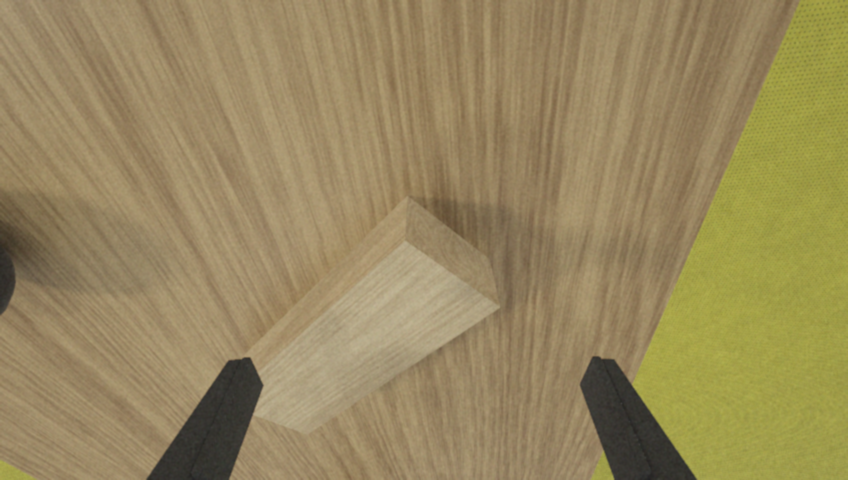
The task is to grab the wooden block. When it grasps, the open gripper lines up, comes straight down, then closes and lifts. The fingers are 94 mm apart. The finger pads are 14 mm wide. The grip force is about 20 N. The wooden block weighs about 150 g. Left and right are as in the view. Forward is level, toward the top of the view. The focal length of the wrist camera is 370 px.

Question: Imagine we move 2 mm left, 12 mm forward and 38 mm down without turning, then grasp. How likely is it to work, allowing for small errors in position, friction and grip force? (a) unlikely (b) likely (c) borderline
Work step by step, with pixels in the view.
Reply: Open fingertips: [279, 254] and [549, 254]
Their height above the table: 38 mm
Way in: clear.
Between the pads: nothing. They close 7 mm short of it.
Answer: a

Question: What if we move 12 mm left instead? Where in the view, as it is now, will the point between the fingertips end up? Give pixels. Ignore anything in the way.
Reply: [379, 370]

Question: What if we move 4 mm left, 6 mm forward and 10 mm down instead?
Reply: [409, 330]

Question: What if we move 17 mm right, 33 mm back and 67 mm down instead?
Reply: [457, 286]

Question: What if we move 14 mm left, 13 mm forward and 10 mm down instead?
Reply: [372, 312]

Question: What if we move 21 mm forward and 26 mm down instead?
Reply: [421, 257]

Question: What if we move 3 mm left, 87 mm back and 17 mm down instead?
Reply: [416, 446]

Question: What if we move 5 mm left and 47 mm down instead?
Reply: [409, 262]

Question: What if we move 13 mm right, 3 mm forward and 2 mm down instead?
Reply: [465, 360]
